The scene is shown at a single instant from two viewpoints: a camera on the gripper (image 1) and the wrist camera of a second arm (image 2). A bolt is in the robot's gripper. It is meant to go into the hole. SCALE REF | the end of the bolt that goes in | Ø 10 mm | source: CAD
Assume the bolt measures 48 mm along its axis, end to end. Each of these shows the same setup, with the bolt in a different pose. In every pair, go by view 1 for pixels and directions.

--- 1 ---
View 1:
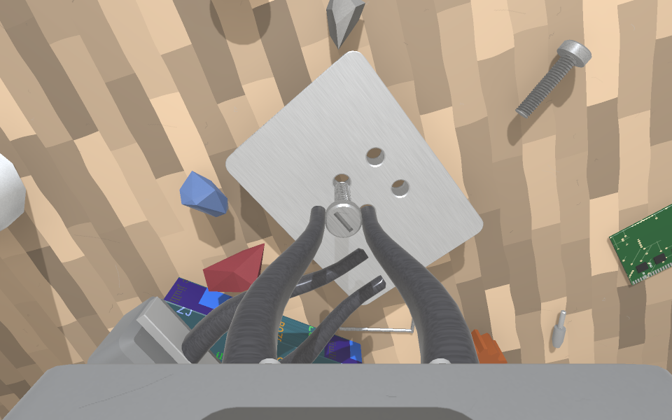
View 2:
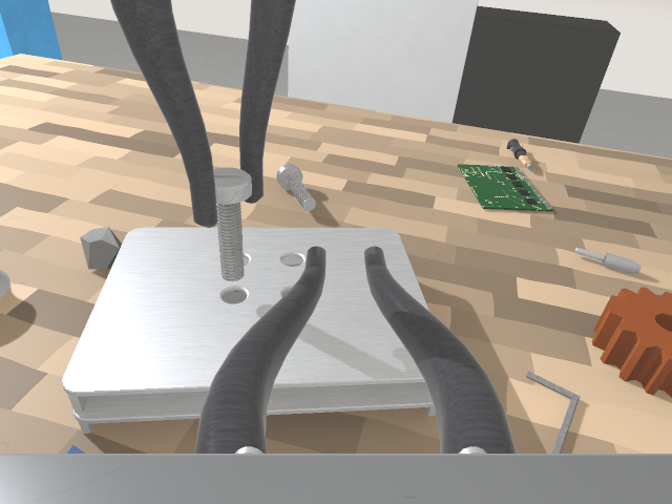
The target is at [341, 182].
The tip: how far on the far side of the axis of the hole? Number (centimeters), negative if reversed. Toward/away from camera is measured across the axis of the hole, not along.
0.00
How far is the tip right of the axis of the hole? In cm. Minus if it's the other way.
0.00
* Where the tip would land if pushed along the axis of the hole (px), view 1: [341, 182]

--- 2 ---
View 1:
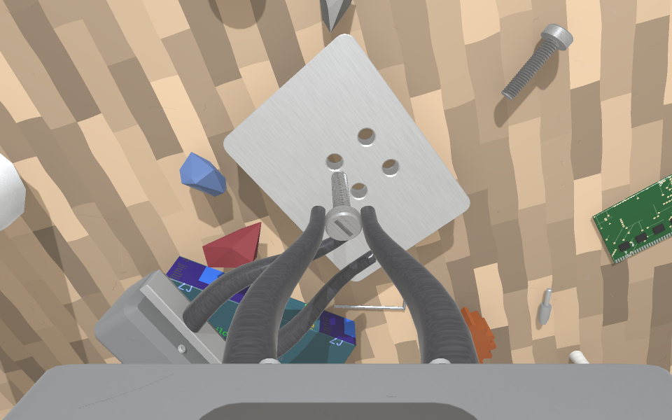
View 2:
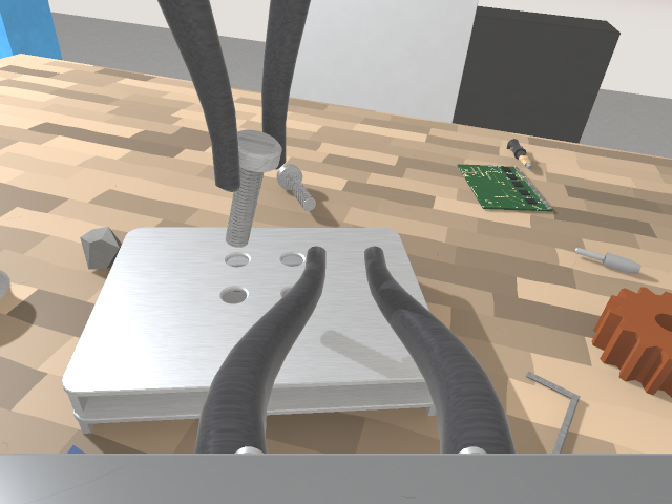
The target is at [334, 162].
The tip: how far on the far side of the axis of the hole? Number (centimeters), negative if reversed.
0.07
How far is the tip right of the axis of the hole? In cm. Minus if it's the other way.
0.28
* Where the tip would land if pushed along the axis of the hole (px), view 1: [338, 163]

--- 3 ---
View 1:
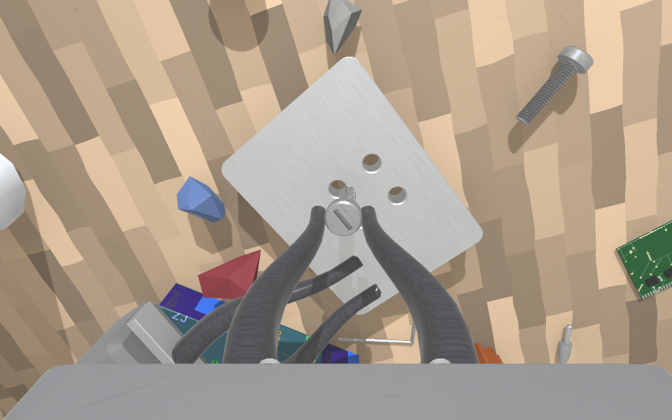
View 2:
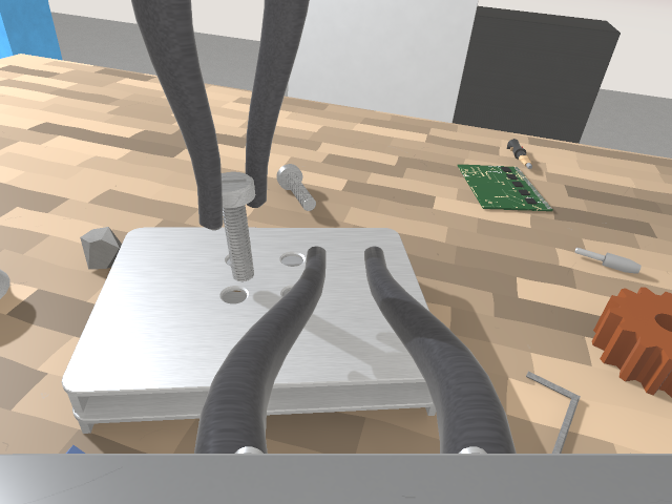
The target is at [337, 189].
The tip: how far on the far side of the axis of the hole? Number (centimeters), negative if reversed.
-0.02
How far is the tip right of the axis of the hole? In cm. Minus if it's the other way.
0.67
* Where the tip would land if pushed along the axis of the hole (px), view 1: [348, 189]

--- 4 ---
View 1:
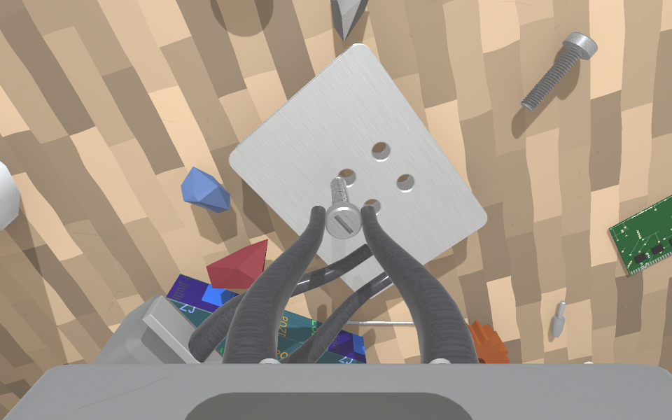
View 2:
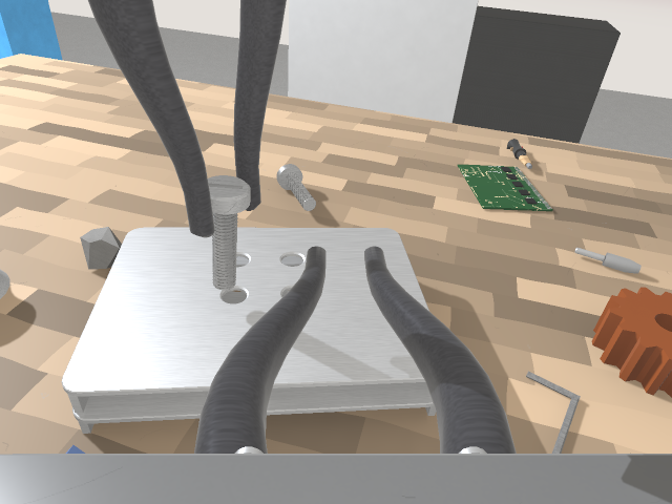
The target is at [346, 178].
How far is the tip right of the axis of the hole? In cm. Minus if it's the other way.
-0.58
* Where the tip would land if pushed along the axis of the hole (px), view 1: [338, 178]

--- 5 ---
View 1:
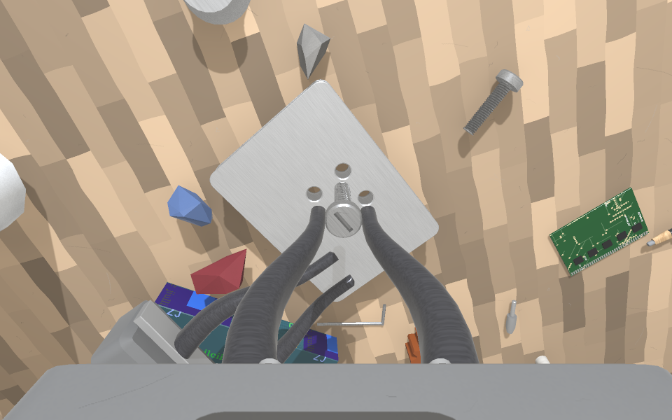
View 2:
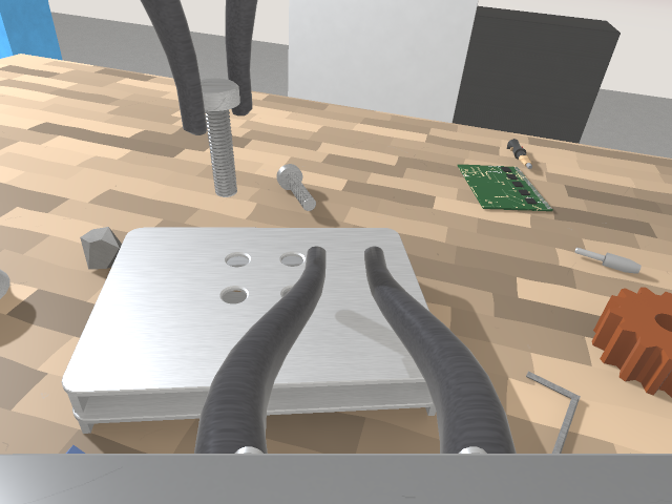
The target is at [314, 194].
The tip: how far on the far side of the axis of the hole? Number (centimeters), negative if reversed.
-1.69
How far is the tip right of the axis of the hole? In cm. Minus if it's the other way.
1.90
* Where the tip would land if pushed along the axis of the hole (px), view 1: [338, 170]

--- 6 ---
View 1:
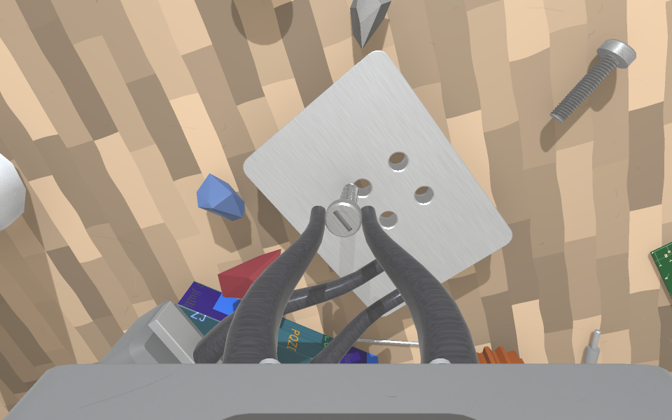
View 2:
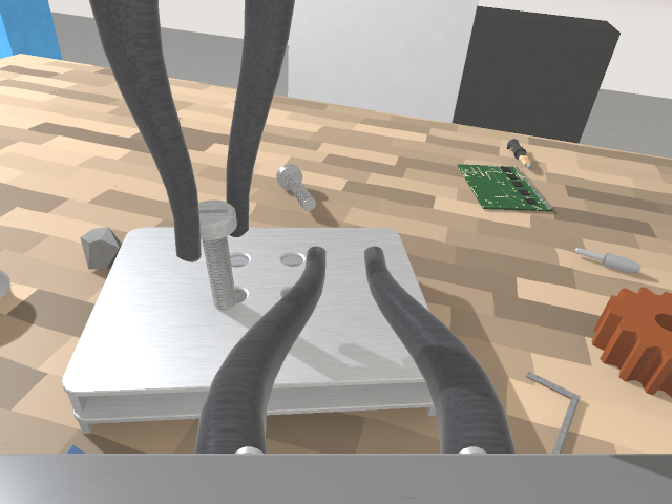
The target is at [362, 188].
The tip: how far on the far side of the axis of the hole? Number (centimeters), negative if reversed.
0.13
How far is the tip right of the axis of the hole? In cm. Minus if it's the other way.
-0.72
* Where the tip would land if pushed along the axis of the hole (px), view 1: [350, 190]
